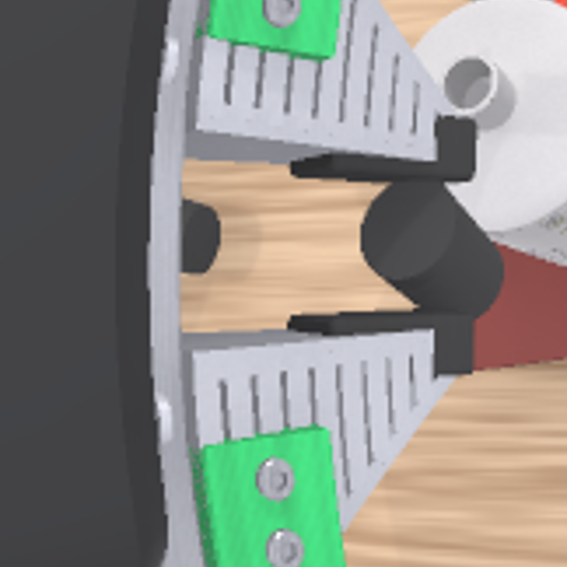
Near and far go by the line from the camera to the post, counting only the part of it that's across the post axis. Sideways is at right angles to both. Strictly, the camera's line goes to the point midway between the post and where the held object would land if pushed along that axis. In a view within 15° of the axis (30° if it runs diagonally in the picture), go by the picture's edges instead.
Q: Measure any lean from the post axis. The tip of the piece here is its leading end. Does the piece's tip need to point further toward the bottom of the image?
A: No
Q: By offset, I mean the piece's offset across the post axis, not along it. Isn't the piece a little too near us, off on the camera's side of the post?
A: Yes
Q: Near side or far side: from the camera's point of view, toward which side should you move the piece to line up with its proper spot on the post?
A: Far side
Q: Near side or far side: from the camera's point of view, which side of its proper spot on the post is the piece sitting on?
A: Near side
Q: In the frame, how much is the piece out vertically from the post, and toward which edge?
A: 28.1 mm, toward the bottom edge
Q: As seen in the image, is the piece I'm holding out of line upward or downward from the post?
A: downward
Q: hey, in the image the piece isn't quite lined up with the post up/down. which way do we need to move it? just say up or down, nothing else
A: up
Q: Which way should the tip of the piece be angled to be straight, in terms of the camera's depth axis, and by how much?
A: Away from the camera, 11°
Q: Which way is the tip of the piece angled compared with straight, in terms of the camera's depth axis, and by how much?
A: Toward the camera, 11°
